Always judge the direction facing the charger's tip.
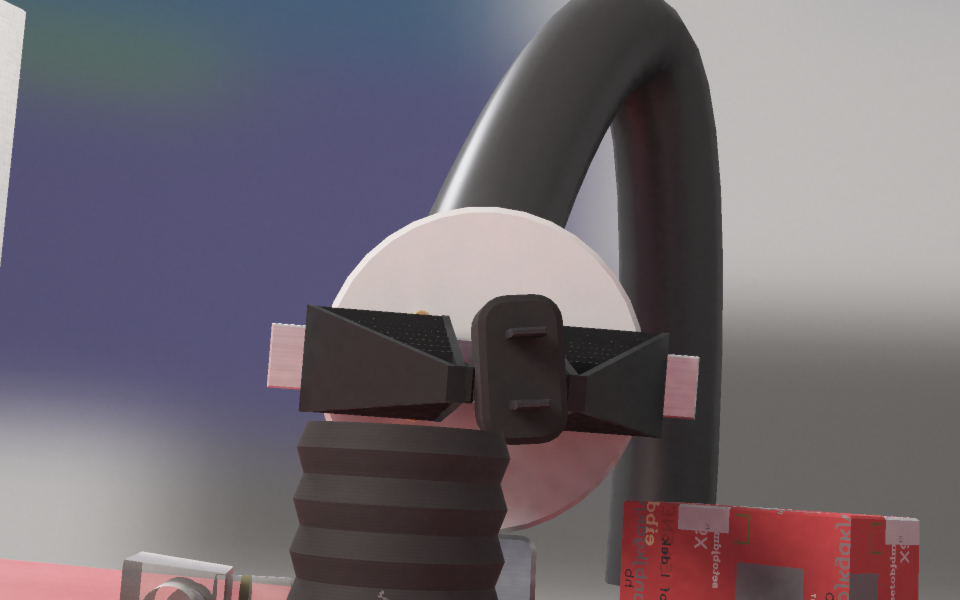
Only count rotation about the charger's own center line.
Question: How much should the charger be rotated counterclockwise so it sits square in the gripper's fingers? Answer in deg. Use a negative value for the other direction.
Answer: -7
